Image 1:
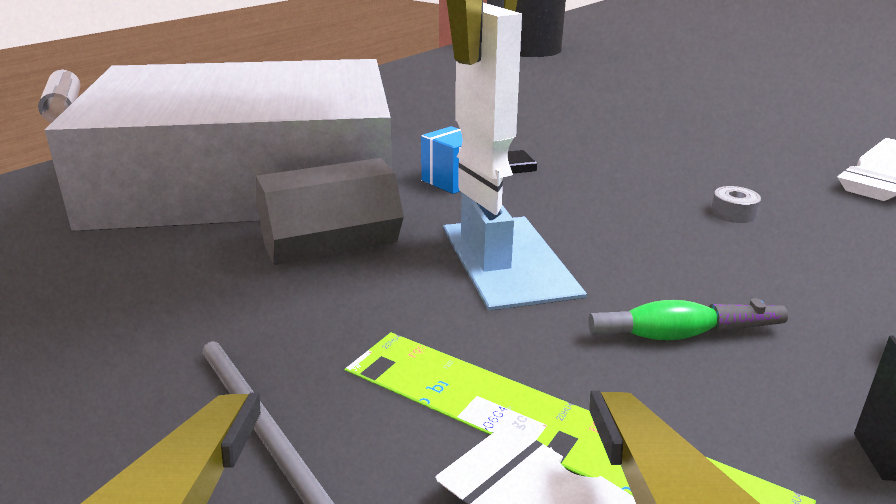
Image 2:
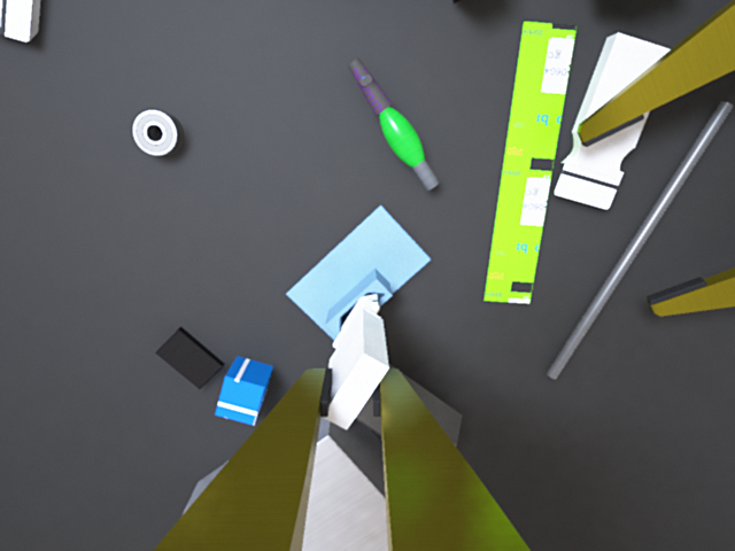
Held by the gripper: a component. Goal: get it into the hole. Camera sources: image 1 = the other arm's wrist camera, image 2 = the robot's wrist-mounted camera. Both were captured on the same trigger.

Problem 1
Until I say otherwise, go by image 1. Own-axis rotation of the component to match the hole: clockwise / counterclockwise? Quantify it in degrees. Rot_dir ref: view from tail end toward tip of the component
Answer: clockwise, 16 degrees
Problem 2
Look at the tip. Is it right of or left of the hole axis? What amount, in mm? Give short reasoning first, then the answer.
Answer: Tip at (482, 200), hole at (486, 203)
Gap along the axis ≈ 0.2 mm
Pushed straight in, it lands at (482, 201)
Its miss has a component of 3.8 px left
Scale that way ≈ 2.7 px/mm
Offset = 3.8 / 2.7 = 1.4 mm
Answer: left, 1.4 mm
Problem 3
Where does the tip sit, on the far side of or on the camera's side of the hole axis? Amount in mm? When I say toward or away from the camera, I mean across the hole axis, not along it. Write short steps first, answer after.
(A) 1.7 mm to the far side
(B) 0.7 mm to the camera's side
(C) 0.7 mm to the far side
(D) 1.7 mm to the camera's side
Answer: Image 1: tip at (482, 200), hole at (486, 203)
Image 2: tip at (356, 314), hole at (358, 310)
Let g be the gap along the axis, d the offset away from image 1's camera, and s the offset to the right in image 1
s ≈ -1.4 mm
In image 1 it looks 0.9 mm out along the axis: 0.91 g + 0.41 d = 0.9
In image 2 it looks -0.9 mm across the axis (right is positive): -0.89 d - 0.46 s = -0.9
Solving: g = 0.2 mm, d = 1.7 mm
Answer: A
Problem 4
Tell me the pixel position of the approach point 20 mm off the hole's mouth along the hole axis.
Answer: (488, 152)
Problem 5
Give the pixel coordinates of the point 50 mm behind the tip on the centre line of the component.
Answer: (486, 66)
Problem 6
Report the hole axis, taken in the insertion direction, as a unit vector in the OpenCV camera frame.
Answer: [-0.01, 0.88, 0.48]
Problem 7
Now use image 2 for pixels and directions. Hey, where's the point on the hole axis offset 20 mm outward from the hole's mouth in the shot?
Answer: (358, 326)
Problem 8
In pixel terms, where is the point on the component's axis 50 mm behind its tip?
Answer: (355, 365)
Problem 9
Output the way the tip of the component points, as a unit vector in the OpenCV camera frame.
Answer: [-0.02, -0.27, 0.96]
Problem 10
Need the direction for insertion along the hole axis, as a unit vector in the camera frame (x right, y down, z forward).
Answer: [-0.01, -0.27, 0.96]
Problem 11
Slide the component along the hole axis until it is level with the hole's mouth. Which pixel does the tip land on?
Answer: (356, 314)
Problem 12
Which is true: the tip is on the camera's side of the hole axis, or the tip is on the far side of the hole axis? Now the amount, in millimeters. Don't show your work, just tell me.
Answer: far side, 2.1 mm
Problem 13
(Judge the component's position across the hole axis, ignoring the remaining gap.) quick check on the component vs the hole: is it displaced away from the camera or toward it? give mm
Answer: away from the camera, 2.1 mm
